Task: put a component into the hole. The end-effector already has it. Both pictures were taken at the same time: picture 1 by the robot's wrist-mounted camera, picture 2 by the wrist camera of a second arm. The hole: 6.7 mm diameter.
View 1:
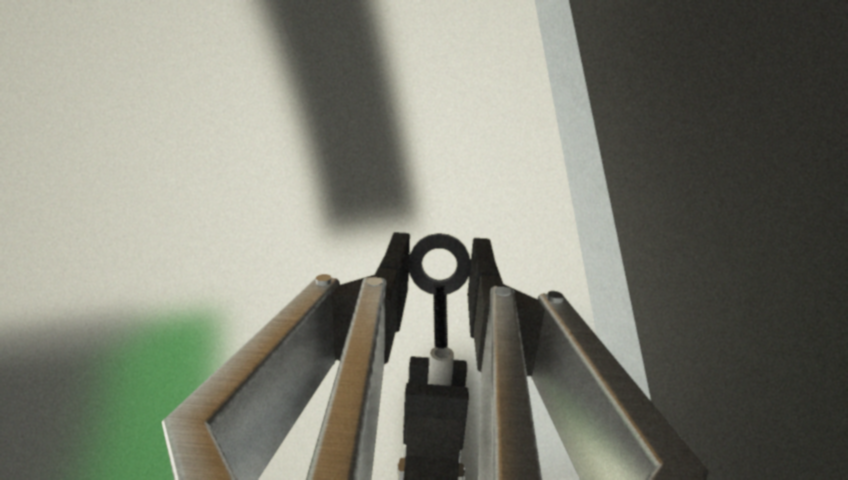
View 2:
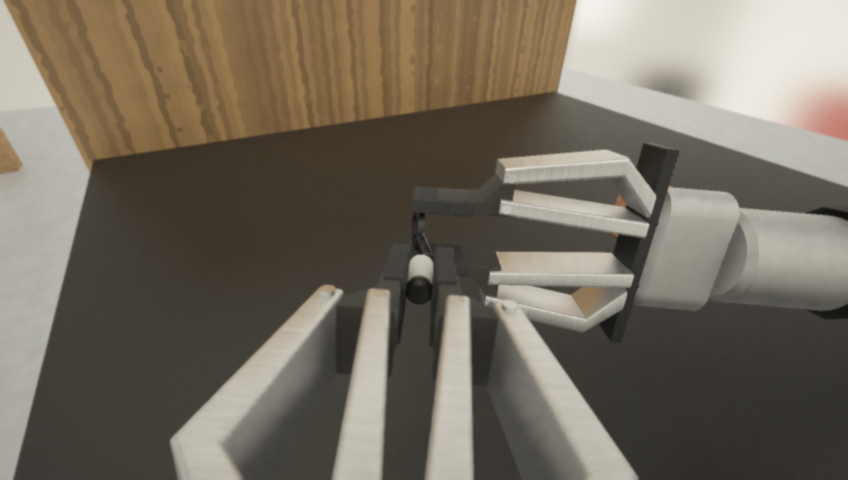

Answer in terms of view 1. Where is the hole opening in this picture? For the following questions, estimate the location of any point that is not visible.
(442, 353)
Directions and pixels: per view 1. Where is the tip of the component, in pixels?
(441, 345)
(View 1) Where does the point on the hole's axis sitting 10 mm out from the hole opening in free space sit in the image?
(443, 333)
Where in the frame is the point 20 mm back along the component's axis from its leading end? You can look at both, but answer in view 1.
(440, 300)
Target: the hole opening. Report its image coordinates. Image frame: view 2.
(421, 265)
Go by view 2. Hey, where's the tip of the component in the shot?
(427, 259)
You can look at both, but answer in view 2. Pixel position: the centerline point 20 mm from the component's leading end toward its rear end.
(421, 239)
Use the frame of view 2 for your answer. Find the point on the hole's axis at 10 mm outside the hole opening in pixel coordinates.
(422, 256)
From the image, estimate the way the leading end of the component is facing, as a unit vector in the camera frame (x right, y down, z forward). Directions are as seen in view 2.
[0.13, 0.44, -0.89]
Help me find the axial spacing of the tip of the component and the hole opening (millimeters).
6
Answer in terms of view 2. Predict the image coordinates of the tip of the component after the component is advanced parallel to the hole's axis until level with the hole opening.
(427, 264)
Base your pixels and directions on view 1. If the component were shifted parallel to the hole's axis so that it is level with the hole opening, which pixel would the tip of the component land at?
(440, 357)
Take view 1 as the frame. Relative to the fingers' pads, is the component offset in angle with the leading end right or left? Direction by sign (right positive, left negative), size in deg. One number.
4.8
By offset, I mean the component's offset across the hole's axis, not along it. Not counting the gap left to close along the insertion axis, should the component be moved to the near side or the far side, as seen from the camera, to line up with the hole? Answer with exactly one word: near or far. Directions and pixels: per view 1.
far
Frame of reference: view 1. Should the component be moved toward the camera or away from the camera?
away from the camera
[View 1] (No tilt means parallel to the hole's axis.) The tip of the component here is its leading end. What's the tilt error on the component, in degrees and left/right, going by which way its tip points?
5.1° right
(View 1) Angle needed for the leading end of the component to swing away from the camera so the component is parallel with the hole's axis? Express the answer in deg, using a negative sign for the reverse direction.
9.6
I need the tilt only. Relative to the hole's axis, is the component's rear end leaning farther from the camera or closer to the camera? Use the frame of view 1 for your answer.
Farther
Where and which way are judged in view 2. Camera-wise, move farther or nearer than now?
Farther
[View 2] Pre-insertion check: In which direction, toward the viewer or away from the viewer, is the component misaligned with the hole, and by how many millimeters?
Toward the viewer, 1 mm
